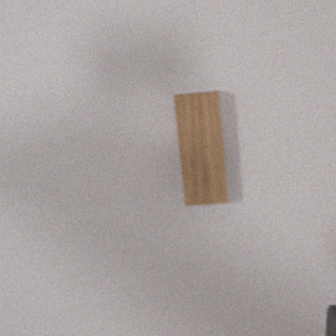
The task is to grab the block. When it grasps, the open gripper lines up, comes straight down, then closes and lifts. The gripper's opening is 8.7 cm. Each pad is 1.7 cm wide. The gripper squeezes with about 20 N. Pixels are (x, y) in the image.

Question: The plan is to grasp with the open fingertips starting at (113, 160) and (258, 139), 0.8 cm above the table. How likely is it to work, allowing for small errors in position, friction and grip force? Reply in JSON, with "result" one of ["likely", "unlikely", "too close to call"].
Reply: {"result": "likely"}
